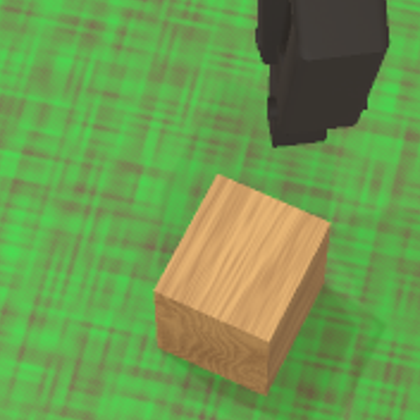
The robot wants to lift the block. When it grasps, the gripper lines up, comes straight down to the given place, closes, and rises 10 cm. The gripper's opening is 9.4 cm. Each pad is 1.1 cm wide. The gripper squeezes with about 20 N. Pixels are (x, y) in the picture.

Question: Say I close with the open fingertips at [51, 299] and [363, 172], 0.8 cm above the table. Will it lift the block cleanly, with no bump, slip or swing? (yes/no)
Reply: no
